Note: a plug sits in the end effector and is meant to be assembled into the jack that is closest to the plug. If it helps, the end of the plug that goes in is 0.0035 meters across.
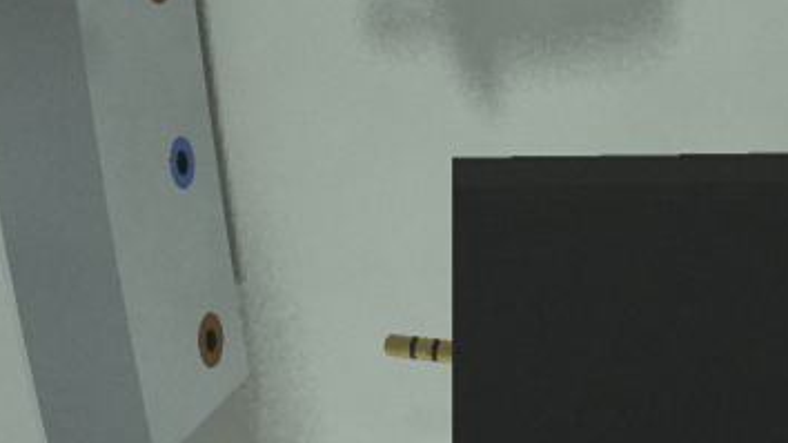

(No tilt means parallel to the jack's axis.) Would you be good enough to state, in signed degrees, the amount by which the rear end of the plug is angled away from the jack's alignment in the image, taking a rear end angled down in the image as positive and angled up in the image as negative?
+7°

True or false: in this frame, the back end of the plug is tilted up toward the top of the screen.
False

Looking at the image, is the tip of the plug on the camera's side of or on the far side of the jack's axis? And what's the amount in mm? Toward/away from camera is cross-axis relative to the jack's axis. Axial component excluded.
Camera's side, 4 mm

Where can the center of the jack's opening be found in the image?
x=211, y=340

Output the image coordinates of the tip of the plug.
x=387, y=344

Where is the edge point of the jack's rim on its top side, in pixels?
x=211, y=327

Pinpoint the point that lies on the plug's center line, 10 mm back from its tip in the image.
x=449, y=351

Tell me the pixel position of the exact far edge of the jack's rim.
x=216, y=340

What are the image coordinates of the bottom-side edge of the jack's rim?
x=211, y=352

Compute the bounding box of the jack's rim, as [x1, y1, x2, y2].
[205, 327, 216, 352]

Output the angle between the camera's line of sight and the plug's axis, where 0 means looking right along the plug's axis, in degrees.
71°

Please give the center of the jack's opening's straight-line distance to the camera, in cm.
18.4 cm

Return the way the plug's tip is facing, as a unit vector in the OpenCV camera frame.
[-0.95, -0.05, 0.32]

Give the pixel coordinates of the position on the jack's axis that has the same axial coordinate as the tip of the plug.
x=393, y=339

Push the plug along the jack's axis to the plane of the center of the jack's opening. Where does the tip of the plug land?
x=201, y=344
